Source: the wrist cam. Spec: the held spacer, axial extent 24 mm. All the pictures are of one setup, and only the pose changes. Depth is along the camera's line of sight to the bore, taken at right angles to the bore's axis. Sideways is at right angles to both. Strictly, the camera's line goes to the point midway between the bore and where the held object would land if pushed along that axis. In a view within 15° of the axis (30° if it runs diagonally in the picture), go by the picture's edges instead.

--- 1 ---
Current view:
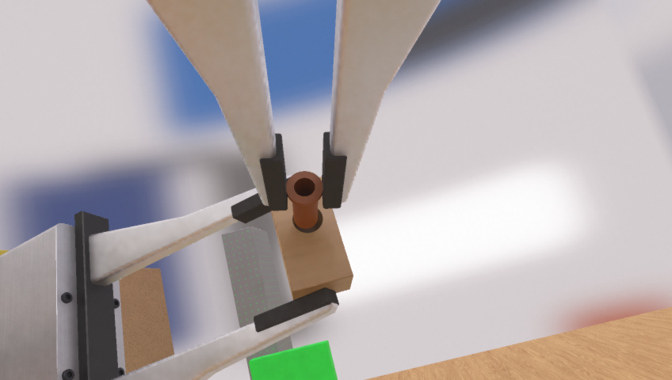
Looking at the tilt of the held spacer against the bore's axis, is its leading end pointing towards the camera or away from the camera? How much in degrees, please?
0.0 degrees

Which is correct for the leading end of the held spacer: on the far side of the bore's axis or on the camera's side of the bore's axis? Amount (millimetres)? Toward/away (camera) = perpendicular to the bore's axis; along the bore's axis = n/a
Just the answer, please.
camera's side, 0.4 mm

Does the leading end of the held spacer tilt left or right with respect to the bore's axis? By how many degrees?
0.0 degrees
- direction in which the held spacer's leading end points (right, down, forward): [-0.03, 0.46, 0.89]
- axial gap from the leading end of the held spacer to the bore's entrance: 2.0 mm

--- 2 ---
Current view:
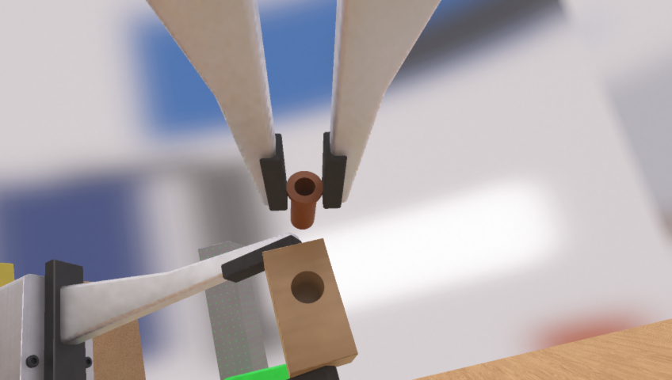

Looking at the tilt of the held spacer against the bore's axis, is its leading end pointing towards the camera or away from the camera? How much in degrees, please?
0.0 degrees

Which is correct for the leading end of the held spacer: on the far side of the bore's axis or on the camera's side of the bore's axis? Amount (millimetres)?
far side, 25.9 mm

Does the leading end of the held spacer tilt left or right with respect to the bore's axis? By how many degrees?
0.0 degrees
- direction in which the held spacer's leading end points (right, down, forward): [-0.08, 0.49, 0.87]
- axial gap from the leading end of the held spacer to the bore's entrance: 0.1 mm

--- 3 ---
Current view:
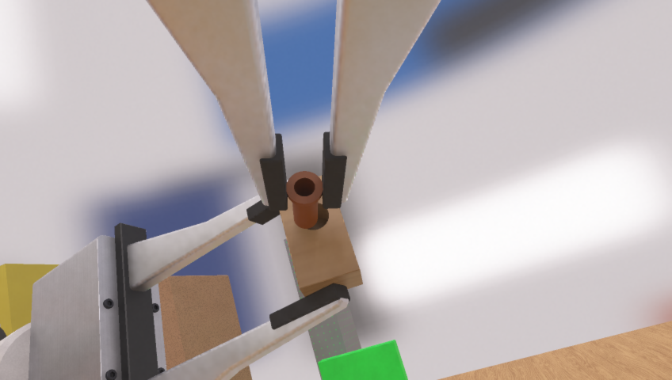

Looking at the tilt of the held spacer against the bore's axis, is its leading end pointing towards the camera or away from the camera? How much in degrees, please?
away, 3.2 degrees

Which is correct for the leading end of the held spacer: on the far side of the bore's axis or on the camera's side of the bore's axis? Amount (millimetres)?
camera's side, 1.2 mm

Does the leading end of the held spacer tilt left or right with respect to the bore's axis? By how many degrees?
left, 8.3 degrees
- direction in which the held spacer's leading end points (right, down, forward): [-0.03, 0.46, 0.89]
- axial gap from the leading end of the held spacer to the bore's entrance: 3.7 mm

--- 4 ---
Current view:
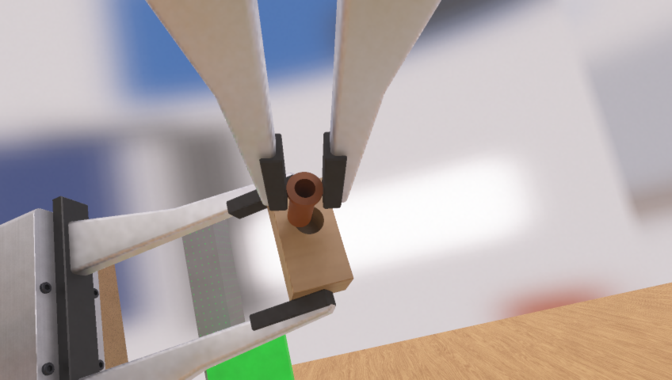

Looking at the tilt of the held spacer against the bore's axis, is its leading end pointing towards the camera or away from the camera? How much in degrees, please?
0.0 degrees

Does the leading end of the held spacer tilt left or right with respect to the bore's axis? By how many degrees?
0.0 degrees
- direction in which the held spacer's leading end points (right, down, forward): [-0.14, 0.42, 0.90]
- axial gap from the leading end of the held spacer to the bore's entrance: 2.2 mm

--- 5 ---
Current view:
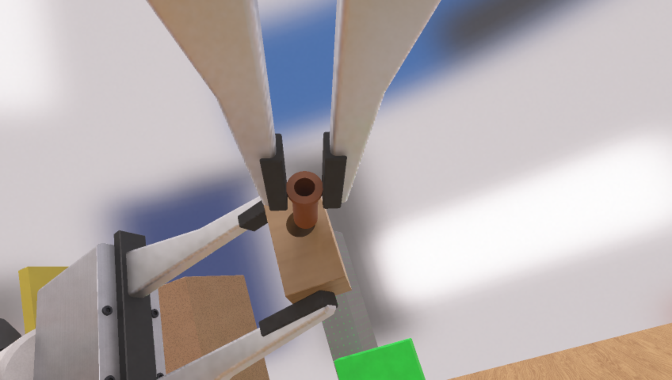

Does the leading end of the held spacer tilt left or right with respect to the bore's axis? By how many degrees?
left, 10.0 degrees
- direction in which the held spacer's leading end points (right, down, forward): [-0.03, 0.46, 0.89]
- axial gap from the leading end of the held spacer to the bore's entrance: 4.4 mm

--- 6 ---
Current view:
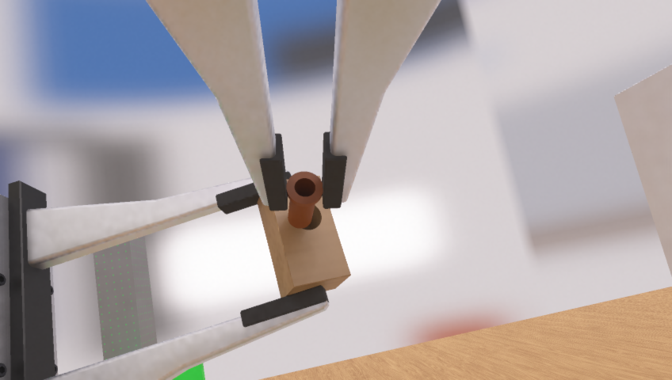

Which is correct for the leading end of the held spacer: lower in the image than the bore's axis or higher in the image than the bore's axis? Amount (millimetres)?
lower, 1.7 mm

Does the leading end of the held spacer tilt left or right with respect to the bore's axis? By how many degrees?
right, 10.8 degrees
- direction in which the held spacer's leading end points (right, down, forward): [-0.13, 0.46, 0.88]
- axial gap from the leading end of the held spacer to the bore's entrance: 1.3 mm

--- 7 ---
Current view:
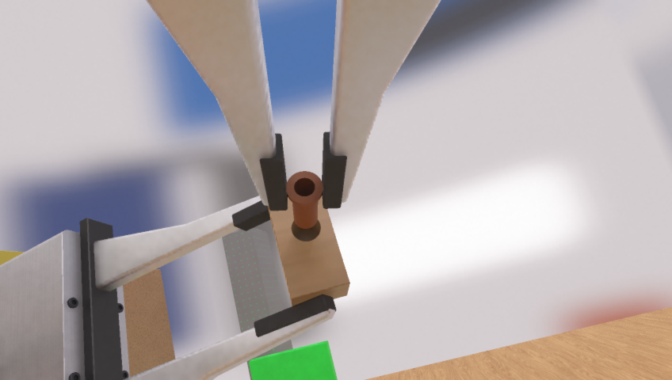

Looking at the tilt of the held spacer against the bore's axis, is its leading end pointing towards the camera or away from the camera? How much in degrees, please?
0.0 degrees

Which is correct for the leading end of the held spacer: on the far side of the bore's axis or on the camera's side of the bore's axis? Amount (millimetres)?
0.0 mm

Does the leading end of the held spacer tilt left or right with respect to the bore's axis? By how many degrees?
0.0 degrees
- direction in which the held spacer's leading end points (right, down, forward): [-0.03, 0.46, 0.89]
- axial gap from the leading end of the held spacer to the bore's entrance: 9.5 mm

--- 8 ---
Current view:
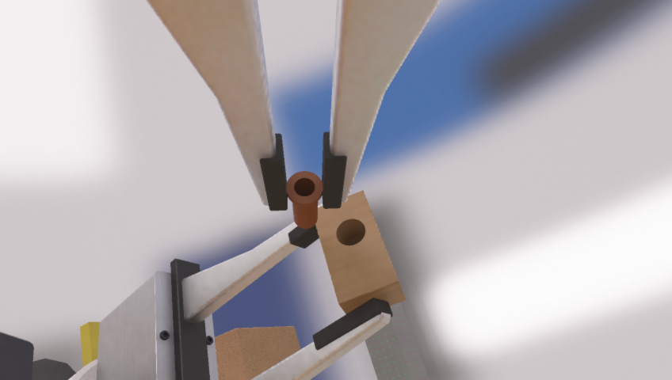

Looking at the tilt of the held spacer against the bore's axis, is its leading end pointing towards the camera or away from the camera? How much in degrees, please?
away, 13.6 degrees

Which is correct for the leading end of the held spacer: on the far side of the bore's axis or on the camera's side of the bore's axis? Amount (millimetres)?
far side, 8.4 mm

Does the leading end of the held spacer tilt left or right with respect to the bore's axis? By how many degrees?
left, 12.8 degrees
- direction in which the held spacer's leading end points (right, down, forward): [-0.03, 0.46, 0.89]
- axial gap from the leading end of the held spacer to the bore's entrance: 11.2 mm
